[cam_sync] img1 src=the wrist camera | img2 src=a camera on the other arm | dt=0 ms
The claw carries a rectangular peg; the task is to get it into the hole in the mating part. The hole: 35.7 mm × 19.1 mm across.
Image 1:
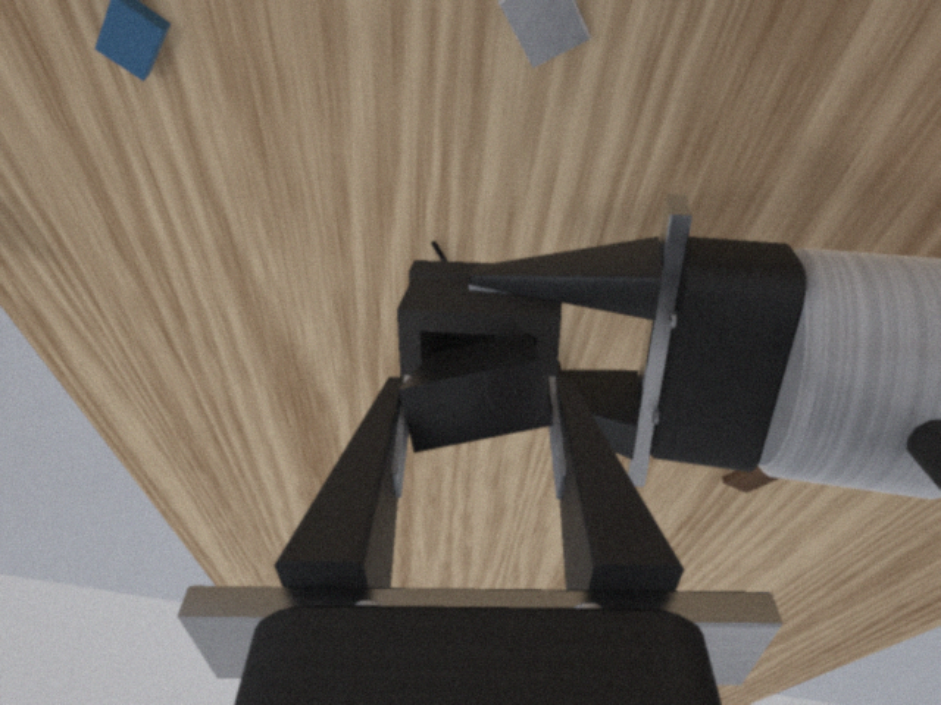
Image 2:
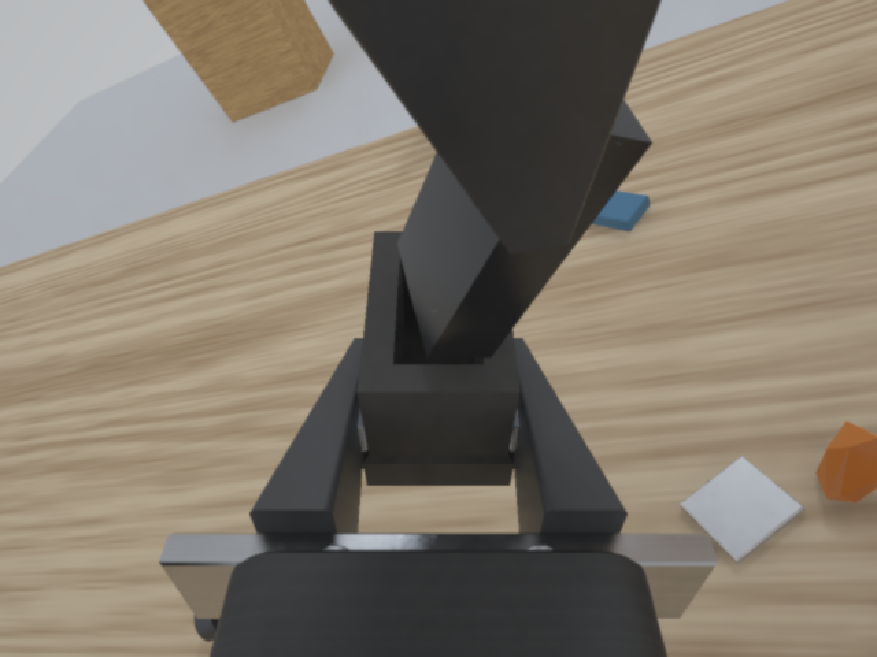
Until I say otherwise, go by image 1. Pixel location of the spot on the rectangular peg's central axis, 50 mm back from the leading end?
(476, 401)
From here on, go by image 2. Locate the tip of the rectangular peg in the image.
(442, 298)
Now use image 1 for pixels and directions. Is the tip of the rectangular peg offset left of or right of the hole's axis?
right
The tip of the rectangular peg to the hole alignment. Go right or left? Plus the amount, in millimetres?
left, 2.7 mm
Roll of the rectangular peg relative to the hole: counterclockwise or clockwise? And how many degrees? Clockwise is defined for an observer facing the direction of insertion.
counterclockwise, 15°
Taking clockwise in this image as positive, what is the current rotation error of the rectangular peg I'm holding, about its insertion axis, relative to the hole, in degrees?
-15°
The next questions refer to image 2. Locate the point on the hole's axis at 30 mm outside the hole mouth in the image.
(438, 195)
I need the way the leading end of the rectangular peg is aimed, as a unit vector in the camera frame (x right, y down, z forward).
[-0.35, 0.59, 0.73]
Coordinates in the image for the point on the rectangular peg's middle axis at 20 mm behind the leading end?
(478, 234)
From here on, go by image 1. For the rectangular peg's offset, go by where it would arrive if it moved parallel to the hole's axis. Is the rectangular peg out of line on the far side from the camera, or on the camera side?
On the camera side, 1.2 mm.
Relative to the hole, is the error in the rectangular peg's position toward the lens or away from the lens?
Toward the lens
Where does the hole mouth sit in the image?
(477, 361)
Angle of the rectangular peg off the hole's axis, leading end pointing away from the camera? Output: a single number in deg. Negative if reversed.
20
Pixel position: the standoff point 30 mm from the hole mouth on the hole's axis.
(467, 415)
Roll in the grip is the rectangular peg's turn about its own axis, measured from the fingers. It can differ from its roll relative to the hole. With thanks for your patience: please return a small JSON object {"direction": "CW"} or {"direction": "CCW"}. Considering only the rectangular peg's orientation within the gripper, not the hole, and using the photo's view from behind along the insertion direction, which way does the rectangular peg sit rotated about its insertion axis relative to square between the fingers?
{"direction": "CCW"}
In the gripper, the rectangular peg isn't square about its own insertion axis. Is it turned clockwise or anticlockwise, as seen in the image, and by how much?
anticlockwise, 13°
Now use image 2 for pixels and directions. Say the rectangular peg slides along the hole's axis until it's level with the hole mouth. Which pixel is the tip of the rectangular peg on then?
(442, 311)
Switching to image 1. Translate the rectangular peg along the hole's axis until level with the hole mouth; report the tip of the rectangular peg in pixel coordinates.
(486, 359)
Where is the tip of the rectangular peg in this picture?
(485, 366)
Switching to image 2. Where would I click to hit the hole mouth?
(438, 302)
